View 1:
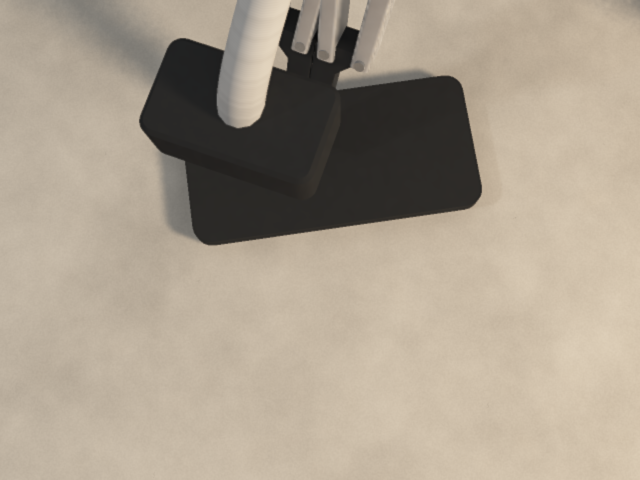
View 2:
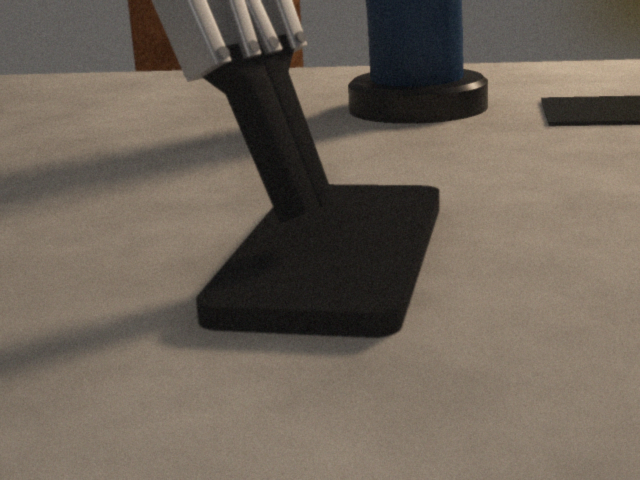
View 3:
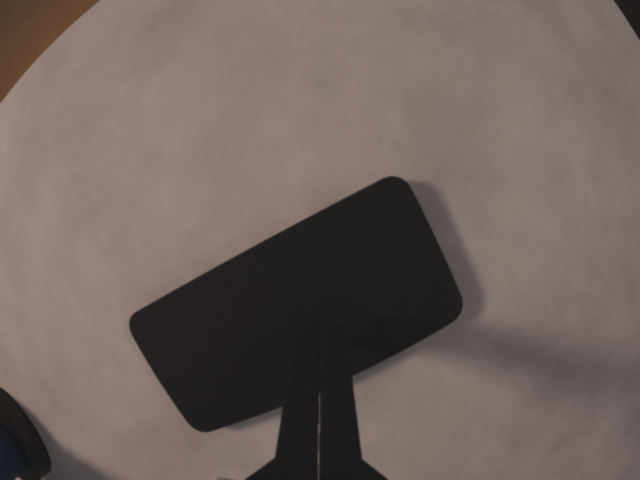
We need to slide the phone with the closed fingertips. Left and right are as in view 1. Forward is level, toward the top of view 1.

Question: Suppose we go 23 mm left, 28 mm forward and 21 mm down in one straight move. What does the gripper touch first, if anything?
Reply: The phone
